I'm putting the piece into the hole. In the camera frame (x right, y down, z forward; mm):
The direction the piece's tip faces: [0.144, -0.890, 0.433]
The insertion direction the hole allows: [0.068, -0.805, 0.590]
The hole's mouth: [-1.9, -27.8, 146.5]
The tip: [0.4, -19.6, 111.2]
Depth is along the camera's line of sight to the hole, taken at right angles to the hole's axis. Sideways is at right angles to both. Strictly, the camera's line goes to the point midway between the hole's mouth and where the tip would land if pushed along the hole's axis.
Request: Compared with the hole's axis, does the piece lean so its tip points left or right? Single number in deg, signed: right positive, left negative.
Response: +4
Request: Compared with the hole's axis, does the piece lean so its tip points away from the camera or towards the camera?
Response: Towards
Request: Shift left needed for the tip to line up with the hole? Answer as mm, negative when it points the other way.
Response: +2.2
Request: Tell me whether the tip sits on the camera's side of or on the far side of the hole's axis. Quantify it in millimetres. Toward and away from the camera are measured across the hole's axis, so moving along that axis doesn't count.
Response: Camera's side, 23.9 mm
